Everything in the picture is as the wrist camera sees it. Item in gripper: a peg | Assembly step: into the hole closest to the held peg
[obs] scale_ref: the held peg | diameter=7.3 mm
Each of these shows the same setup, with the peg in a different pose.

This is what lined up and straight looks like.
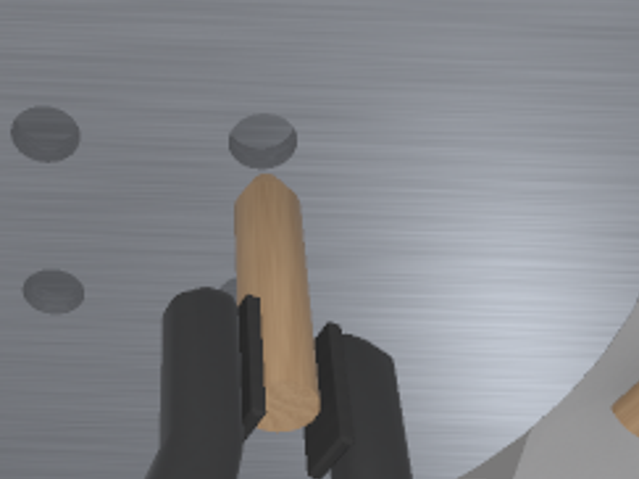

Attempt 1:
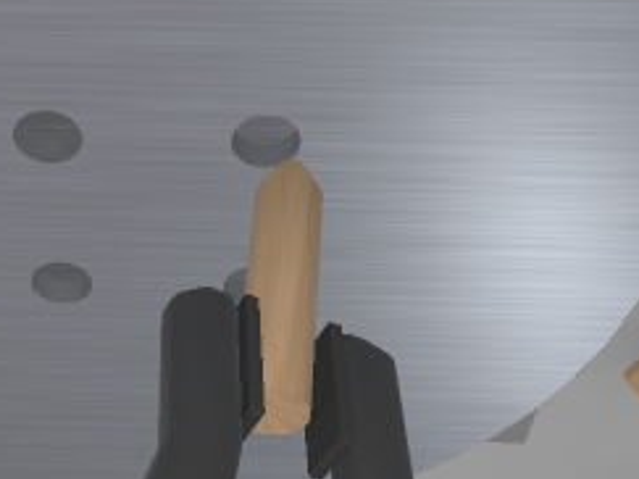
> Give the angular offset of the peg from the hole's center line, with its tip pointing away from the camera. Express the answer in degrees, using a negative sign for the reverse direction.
0
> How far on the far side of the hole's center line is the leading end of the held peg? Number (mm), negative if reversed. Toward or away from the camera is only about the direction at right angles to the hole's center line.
-2
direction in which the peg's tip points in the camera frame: [0.12, -0.75, 0.65]

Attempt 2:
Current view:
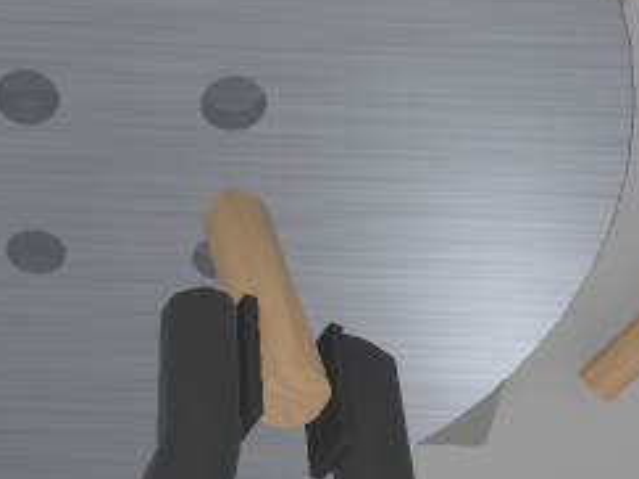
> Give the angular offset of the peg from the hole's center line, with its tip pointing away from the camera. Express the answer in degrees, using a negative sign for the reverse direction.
4
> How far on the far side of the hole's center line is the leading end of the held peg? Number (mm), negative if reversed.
1
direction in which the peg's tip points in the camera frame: [-0.14, -0.61, 0.78]

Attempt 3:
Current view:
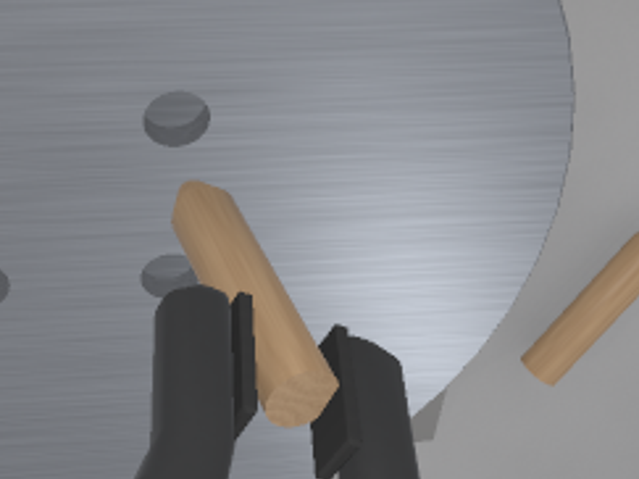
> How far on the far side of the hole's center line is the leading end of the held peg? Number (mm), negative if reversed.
0
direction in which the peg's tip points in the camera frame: [-0.30, -0.64, 0.71]

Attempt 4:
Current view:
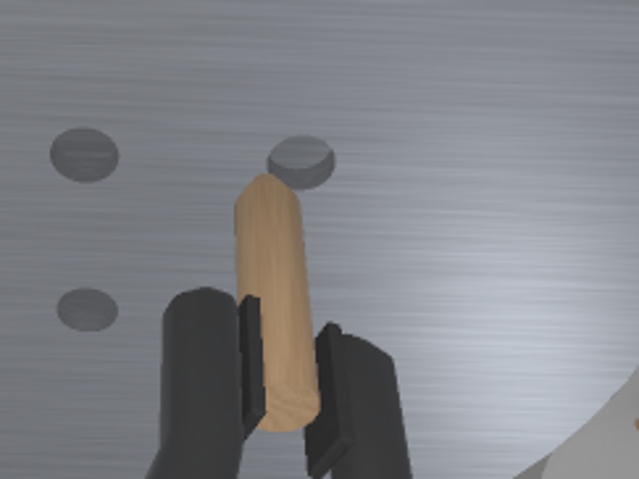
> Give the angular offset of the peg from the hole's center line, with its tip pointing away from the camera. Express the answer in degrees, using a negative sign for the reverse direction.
0
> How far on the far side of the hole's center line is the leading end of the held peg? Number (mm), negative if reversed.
-3
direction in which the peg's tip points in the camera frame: [0.01, -0.69, 0.73]

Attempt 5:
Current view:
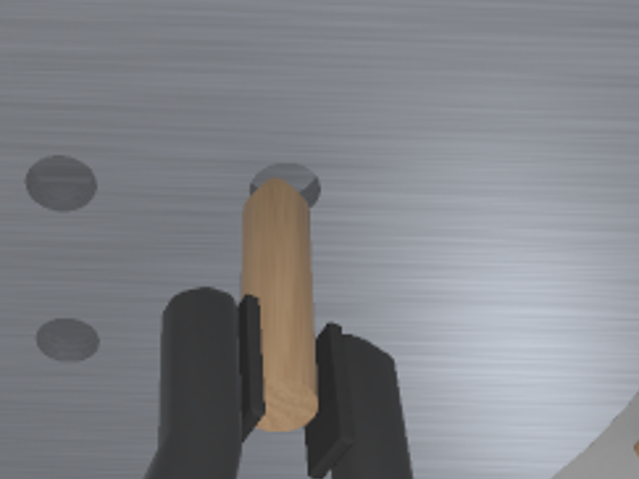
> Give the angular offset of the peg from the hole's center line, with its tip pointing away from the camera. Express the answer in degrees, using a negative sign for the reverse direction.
1
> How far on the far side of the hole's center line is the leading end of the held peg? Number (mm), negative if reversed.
-1
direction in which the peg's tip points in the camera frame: [0.05, -0.67, 0.74]

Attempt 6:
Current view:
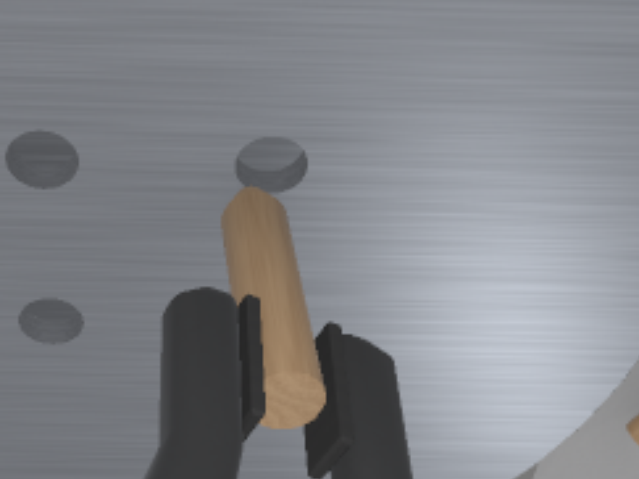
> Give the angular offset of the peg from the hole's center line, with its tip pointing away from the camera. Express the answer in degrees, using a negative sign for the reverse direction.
4
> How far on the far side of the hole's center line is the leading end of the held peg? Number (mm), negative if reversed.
4
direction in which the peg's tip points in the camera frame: [-0.06, -0.63, 0.78]
